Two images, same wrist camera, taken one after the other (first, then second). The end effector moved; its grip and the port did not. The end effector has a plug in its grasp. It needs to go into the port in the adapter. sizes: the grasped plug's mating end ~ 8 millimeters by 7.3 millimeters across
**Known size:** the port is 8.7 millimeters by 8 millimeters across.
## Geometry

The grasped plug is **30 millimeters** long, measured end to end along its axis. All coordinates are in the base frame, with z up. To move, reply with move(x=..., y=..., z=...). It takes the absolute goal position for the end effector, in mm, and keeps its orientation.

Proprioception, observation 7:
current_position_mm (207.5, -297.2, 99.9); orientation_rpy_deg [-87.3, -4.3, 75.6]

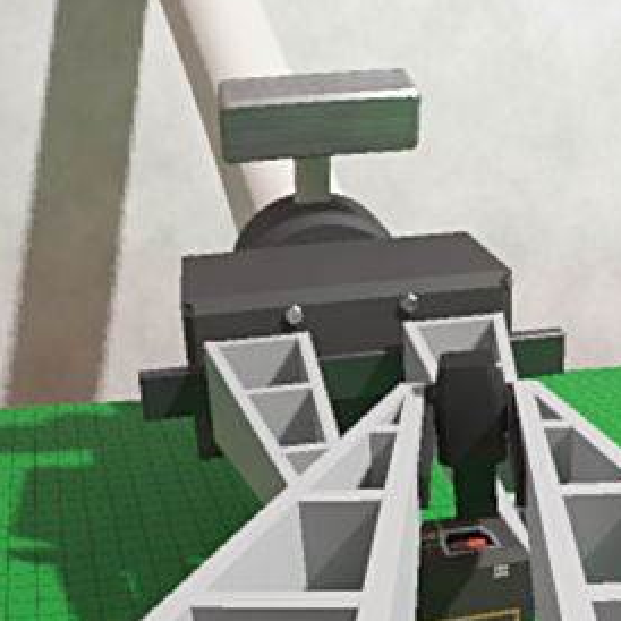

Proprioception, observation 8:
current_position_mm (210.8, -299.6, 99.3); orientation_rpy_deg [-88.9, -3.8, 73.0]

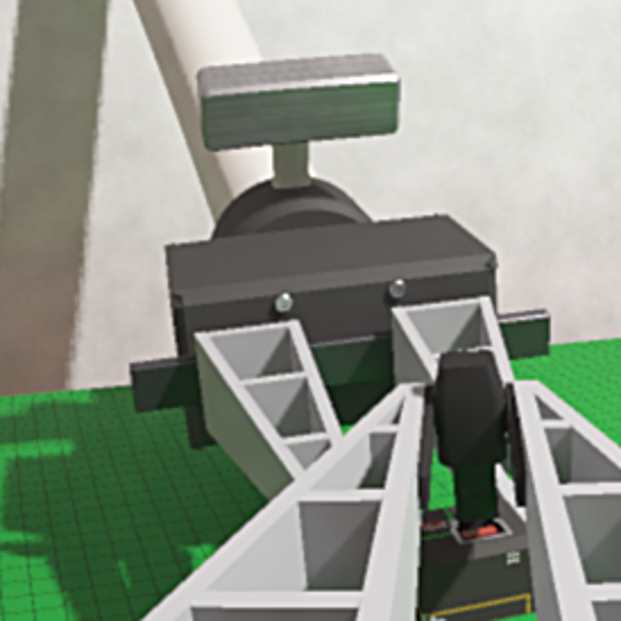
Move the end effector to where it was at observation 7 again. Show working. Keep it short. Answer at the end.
Now at (210.8, -299.6, 99.3)
Move by (-3.3, 2.4, 0.6)
x: 210.8 - 3.3 = 207.5
y: -299.6 + 2.4 = -297.2
z: 99.3 + 0.6 = 99.9
Final answer: move(x=207.5, y=-297.2, z=99.9)

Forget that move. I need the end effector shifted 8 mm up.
move(x=210.8, y=-299.6, z=107.3)
